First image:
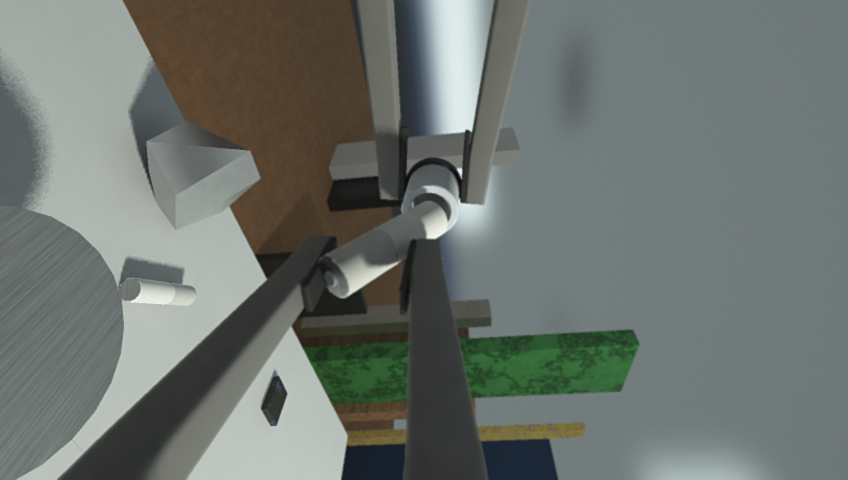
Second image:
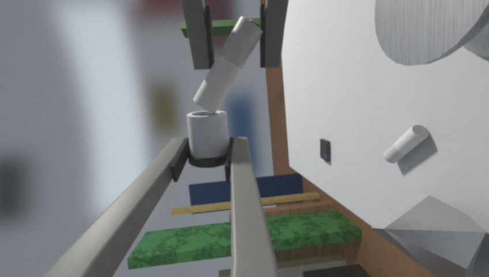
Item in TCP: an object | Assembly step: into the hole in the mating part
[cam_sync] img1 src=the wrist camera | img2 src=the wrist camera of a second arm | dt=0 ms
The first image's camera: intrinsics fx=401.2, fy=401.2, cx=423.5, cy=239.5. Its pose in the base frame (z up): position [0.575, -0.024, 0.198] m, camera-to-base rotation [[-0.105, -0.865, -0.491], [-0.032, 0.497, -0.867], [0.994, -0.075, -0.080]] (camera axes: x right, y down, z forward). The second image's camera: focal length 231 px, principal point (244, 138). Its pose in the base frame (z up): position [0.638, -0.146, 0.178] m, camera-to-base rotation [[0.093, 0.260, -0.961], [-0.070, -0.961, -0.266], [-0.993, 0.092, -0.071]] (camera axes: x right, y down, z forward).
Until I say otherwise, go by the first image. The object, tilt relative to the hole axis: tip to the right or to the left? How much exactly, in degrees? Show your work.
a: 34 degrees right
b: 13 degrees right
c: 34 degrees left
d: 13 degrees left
Tip at (432, 218)
50 mm back along its center line: (332, 277)
If it were straight, that would be at (422, 299)
The difference has a component of 95.2 px to the left
At about 3.45 px/mm, that's 95.2 / 3.45 = 27.6 mm
Its back end leans asin(27.6 / 50) = 34° that way, so its tip points to the right
Final answer: a
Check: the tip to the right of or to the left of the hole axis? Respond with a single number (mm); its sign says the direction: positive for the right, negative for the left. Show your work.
Tip at (432, 218), hole at (429, 211)
Gap along the axis ≈ 3.9 mm
Pushed straight in, it lands at (433, 213)
Its miss has a component of 4.1 px to the right
Scale that way ≈ 2.54 px/mm
Offset = 4.1 / 2.54 = 1.6 mm
Final answer: 1.6
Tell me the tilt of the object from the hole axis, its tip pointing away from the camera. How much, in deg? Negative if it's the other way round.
-5
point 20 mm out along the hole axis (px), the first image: (425, 236)
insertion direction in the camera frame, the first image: [0.08, -0.50, 0.86]
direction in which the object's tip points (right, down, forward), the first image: [0.62, -0.40, 0.68]
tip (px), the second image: (204, 106)
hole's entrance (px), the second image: (207, 113)
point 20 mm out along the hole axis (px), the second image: (204, 76)
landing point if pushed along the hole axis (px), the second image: (204, 113)
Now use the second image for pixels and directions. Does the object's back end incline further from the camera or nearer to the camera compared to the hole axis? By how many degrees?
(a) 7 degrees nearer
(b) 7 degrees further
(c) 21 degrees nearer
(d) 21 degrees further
a
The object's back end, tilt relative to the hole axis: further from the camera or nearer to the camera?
nearer
